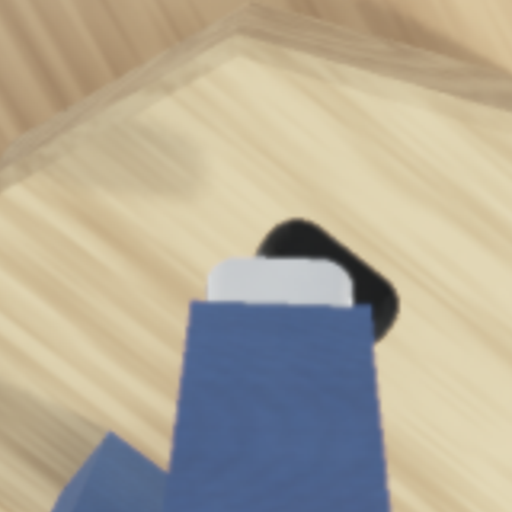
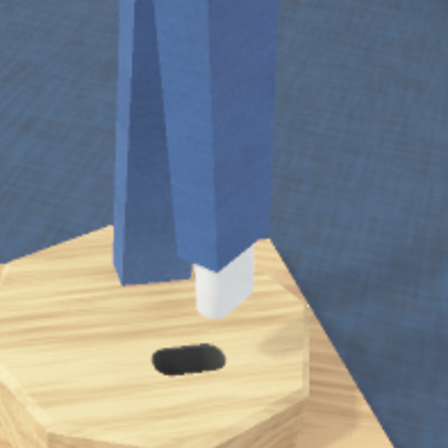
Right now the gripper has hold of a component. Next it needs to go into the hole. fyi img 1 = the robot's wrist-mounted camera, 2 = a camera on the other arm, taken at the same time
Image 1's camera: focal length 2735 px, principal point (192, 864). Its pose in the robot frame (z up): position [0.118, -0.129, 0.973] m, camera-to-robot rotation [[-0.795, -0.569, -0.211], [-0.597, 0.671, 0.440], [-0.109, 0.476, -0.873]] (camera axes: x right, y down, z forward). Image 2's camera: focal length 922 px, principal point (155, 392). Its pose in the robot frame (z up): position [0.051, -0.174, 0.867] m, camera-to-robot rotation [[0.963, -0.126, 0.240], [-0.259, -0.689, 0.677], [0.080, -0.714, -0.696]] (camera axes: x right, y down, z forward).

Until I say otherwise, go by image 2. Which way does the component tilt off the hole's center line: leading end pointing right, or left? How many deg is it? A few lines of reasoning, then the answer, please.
Leading end at (225, 300)
30 mm back along its center line: (220, 110)
If it were straight, that would be at (257, 112)
The difference has a component of 36.4 px left
At about 7.96 px/mm, that's 36.4 / 7.96 = 4.6 mm
Its rear end leans asin(4.6 / 30) = 9° that way, so its leading end points right
Answer: right, 9 degrees

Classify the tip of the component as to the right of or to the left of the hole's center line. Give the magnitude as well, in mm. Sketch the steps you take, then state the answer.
Leading end at (225, 300), hole at (188, 359)
Gap along the axis ≈ 12.1 mm
Pushed straight in, it lands at (215, 360)
Its miss has a component of 26.4 px right
Scale that way ≈ 6.37 px/mm
Offset = 26.4 / 6.37 = 4.1 mm
Answer: right, 4.1 mm

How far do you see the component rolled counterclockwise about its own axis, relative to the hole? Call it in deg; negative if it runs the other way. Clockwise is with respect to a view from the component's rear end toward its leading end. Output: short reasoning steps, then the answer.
Across its leading end, its midline runs from (213, 294) to (237, 305)
Matched to the hole, that would run from (220, 291) to (230, 309)
So it's rolled about 35° counterclockwise
Answer: 35

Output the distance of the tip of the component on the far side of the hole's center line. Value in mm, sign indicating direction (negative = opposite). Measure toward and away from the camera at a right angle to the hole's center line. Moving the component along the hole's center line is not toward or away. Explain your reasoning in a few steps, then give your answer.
Image 2: leading end at (225, 300), hole at (188, 359)
Image 1: leading end at (278, 288), hole at (327, 284)
Let g be the gap along the axis, d the offset away from image 2's camera, and s the offset to the right in image 2
s ≈ 4.1 mm
In image 2 it looks 9.4 mm out along the axis: 0.75 g + 0.67 d - 0.01 s = 9.4
In image 1 it looks -3.3 mm across the axis (right is positive): -0.75 d - 0.66 s = -3.3
Solving: g = 11.9 mm, d = 0.8 mm
Answer: 0.8
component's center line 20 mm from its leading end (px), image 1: (276, 417)
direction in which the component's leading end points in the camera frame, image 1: [0.03, -0.59, 0.81]
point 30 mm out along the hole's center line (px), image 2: (212, 194)
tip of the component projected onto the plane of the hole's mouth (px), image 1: (291, 241)

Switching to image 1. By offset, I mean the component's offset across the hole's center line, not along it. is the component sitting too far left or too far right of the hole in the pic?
too far left
